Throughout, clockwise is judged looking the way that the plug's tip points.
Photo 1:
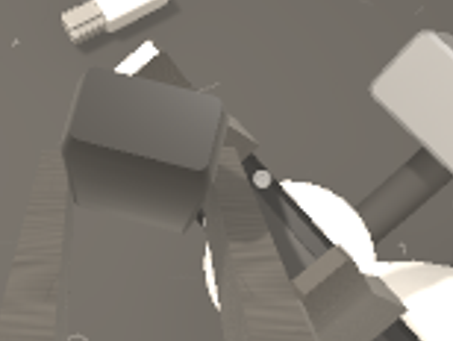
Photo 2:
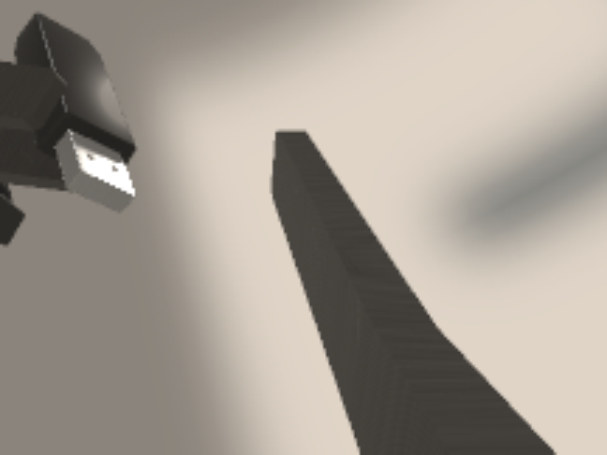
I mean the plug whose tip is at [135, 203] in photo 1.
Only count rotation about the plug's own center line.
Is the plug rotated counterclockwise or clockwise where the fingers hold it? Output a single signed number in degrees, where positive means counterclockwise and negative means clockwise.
-16
